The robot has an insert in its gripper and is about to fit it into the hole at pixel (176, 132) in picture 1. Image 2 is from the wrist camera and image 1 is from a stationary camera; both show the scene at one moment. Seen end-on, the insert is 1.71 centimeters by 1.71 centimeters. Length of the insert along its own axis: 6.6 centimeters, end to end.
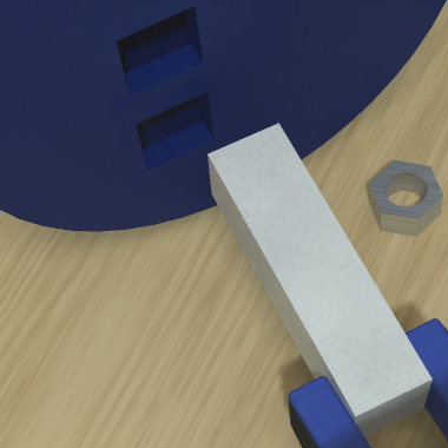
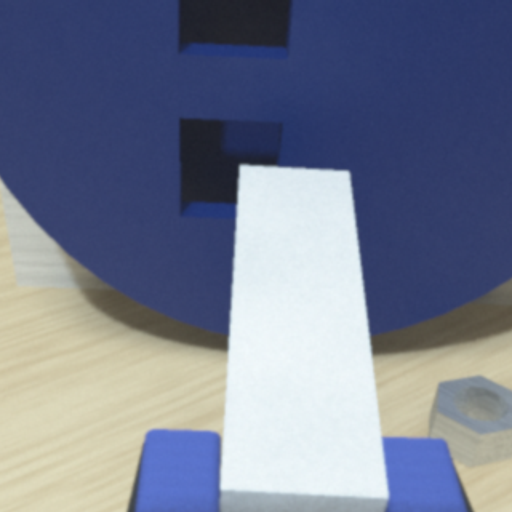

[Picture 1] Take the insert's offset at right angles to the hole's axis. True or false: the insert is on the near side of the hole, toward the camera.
False
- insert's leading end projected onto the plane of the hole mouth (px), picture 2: [285, 183]
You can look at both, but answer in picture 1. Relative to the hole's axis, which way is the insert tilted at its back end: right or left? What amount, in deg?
3° left
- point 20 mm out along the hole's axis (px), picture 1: [217, 196]
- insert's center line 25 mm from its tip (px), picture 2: [291, 311]
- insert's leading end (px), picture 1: [244, 159]
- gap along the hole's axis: 13.1 mm
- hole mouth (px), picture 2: [229, 171]
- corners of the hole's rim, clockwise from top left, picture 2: [179, 117], [282, 122], [274, 220], [180, 216]
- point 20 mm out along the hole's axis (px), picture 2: [228, 225]
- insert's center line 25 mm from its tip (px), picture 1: [296, 249]
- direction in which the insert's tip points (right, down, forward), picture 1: [-0.45, -0.81, 0.37]
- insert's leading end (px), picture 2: [289, 218]
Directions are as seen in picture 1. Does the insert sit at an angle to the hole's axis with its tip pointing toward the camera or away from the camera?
toward
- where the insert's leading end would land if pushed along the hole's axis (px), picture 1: [217, 118]
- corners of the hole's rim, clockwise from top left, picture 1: [136, 124], [207, 91], [214, 139], [146, 170]
